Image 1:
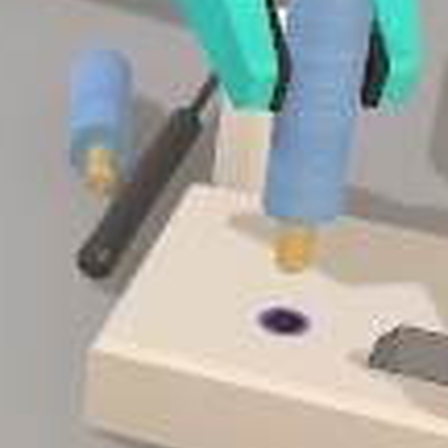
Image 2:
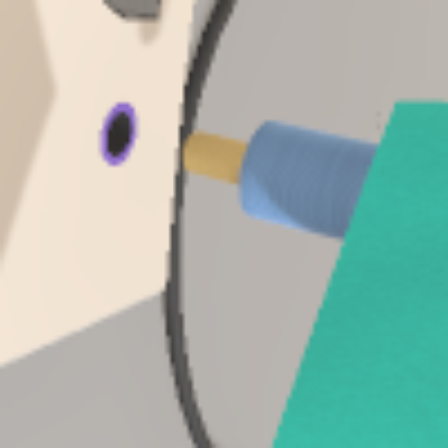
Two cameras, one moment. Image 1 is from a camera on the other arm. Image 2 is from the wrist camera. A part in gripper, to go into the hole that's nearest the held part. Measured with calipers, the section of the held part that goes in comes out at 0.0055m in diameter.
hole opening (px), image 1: (284, 321)
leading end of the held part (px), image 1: (291, 267)
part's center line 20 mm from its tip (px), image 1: (308, 153)
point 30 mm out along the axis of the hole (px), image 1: (310, 158)
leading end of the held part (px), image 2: (189, 150)
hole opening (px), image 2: (118, 134)
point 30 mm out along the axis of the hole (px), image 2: (323, 180)
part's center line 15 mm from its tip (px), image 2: (291, 175)
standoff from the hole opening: 10.7 mm
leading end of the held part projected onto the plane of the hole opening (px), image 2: (121, 134)
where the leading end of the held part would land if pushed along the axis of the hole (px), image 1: (282, 323)
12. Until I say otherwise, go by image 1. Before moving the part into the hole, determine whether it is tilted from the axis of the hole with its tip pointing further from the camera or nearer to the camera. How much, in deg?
2° nearer
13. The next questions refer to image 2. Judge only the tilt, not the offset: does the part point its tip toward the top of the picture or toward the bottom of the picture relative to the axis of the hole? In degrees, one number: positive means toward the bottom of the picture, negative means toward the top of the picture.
-1
